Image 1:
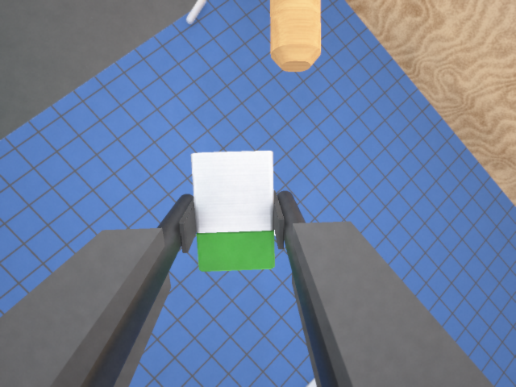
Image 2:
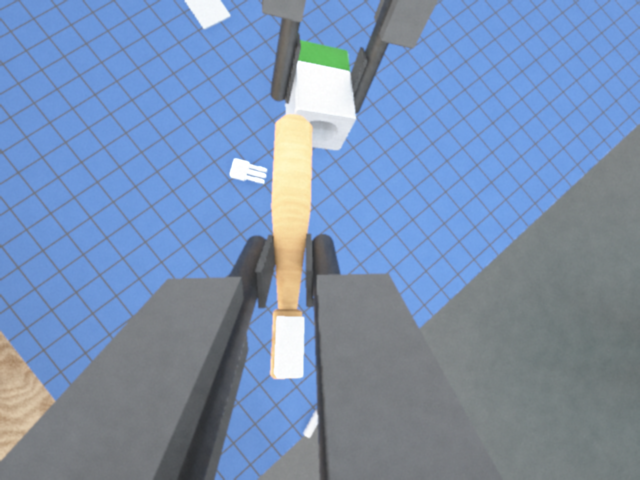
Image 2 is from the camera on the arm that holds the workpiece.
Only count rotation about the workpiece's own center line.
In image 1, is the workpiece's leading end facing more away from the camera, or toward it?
toward
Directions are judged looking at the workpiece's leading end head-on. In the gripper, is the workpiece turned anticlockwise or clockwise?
anticlockwise
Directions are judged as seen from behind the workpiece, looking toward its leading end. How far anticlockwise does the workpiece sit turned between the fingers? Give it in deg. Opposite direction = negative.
-13
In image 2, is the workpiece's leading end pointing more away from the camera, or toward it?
away
